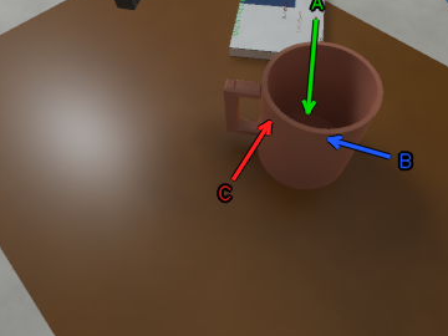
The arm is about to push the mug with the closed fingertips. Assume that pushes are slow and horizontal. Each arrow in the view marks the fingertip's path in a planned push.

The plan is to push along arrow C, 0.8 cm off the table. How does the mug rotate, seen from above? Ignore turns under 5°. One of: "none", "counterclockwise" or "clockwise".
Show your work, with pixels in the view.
The push goes from (233, 178) to (269, 122).
In the view, it goes mostly up.
The center of mass is at (301, 124). Projected to the push's height, it's at (296, 142).
The push's line passes left of the center of mass.
Pushing up, left of the center of mass, turns it clockwise.
Answer: clockwise
